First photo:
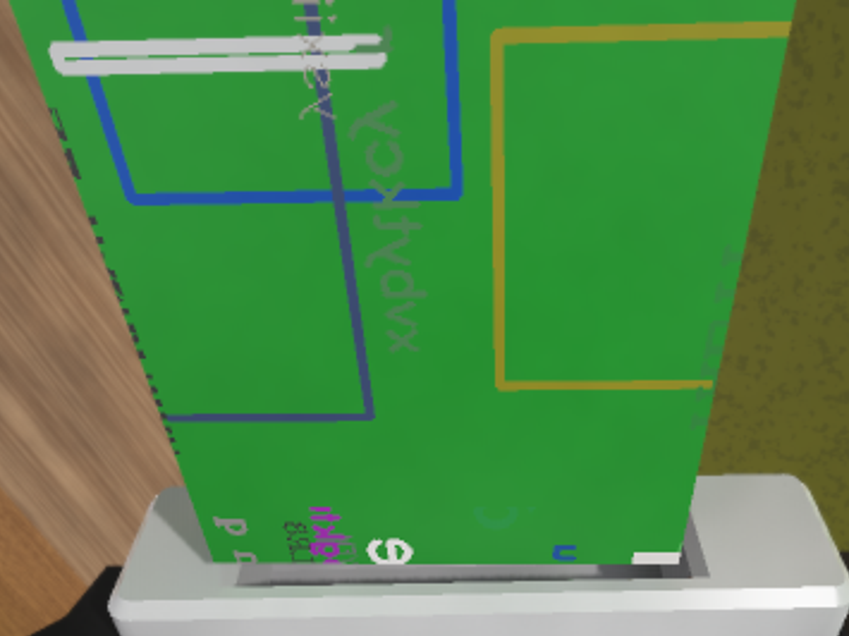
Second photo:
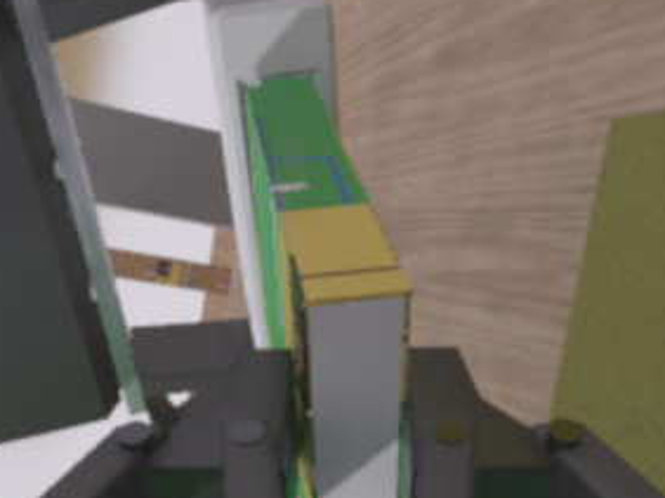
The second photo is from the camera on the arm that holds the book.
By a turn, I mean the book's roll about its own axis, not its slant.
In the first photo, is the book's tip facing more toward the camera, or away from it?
Away
